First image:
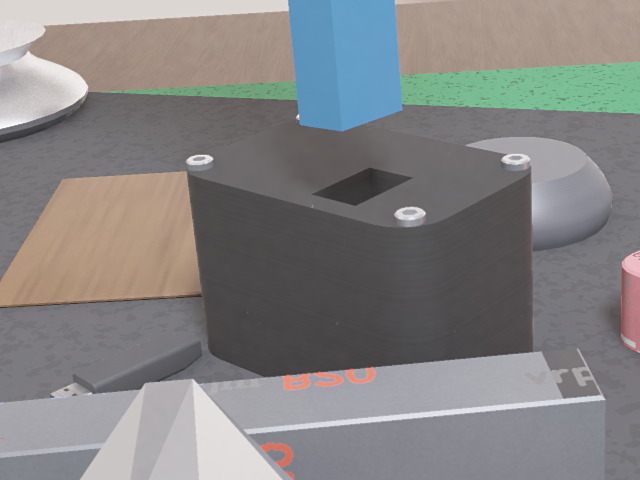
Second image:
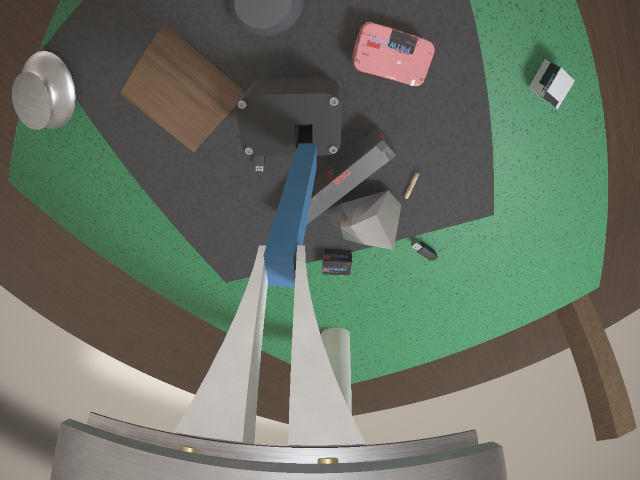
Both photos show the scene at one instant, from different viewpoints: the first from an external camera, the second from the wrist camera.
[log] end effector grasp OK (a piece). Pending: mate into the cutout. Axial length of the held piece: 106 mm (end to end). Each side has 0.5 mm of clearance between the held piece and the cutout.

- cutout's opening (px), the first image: (362, 186)
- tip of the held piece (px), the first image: (351, 117)
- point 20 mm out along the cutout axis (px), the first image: (356, 99)
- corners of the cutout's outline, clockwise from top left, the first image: (310, 194), (369, 167), (413, 177), (355, 206)
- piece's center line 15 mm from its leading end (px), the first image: (345, 46)
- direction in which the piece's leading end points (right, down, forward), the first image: [0.09, 0.94, 0.33]
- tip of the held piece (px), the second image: (307, 155)
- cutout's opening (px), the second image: (303, 136)
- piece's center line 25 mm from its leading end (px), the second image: (303, 173)
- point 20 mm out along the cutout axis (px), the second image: (301, 149)
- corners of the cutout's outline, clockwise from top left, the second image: (294, 124), (312, 124), (312, 148), (295, 148)
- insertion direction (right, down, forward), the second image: [0.03, -0.71, 0.70]
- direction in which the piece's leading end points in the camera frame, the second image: [0.09, -0.68, 0.72]
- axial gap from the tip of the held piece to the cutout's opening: 18.3 mm
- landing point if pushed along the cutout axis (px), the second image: (309, 144)
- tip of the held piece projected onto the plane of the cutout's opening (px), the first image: (357, 198)

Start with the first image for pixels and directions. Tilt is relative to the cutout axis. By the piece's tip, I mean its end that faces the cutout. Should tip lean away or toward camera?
away

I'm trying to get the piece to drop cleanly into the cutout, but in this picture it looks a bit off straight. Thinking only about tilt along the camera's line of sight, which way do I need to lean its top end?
Toward the camera

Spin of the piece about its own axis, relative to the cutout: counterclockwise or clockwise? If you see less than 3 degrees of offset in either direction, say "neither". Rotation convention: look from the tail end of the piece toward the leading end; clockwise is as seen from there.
neither

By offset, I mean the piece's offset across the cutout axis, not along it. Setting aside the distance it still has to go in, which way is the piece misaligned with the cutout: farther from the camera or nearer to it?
Nearer

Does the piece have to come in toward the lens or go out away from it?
out

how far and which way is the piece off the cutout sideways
1.4 mm left
